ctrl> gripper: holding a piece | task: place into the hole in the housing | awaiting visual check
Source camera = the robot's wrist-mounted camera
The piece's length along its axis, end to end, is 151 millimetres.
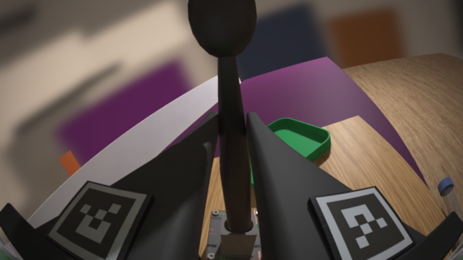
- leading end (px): (240, 228)
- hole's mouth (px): (238, 224)
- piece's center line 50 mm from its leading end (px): (236, 177)
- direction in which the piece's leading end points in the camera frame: [0.07, 0.91, 0.40]
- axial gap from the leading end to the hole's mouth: 2.4 mm
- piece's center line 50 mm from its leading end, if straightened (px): (244, 177)
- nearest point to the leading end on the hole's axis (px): (238, 222)
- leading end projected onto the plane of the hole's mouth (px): (239, 230)

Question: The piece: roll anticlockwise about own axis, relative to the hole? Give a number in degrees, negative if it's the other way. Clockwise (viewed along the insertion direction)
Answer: 9

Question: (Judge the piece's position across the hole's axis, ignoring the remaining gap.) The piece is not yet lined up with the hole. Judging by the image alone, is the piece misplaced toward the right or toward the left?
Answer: Toward the right

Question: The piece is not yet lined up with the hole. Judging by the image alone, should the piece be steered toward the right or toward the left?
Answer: Toward the left

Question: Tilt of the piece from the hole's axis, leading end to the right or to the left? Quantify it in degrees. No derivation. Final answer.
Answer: right, 5 deg

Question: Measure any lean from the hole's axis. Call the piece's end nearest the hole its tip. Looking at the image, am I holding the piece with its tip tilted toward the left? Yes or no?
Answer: No

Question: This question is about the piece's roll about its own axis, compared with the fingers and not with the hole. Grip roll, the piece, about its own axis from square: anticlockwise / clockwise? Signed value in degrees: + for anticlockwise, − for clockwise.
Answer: 9

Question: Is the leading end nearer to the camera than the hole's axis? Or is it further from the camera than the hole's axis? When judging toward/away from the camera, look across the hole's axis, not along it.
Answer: nearer

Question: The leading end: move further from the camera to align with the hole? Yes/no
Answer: yes

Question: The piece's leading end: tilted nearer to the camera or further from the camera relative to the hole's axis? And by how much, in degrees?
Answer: further, 1 deg

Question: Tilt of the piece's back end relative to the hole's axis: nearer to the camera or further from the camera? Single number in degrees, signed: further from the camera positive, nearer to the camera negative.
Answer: -1
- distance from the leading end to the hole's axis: 5.7 mm
